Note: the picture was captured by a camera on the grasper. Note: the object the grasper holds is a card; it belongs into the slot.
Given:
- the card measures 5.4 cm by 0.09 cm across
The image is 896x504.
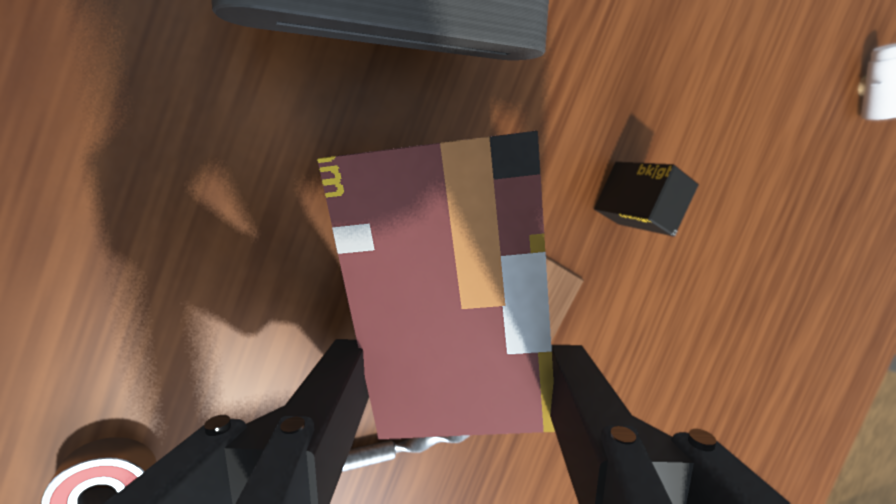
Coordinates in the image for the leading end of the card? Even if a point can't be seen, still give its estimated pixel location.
(424, 144)
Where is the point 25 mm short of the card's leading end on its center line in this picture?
(438, 243)
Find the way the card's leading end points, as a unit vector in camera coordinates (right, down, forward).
[-0.13, -0.95, -0.29]
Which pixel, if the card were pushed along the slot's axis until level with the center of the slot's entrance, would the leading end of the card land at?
(425, 40)
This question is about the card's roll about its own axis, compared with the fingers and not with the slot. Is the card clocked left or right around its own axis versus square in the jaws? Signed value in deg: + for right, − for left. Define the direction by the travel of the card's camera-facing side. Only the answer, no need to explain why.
-3
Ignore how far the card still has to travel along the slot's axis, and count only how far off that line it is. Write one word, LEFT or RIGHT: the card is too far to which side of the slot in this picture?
RIGHT
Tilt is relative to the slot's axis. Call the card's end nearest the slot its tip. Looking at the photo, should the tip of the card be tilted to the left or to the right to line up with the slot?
To the right.
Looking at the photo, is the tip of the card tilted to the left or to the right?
To the left.
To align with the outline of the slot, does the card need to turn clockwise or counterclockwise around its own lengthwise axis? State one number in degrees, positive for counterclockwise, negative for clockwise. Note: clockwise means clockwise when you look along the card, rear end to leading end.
-30
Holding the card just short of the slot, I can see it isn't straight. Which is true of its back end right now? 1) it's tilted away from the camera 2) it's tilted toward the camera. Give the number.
1
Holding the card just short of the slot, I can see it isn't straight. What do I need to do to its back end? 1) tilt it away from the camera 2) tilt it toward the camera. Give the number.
2
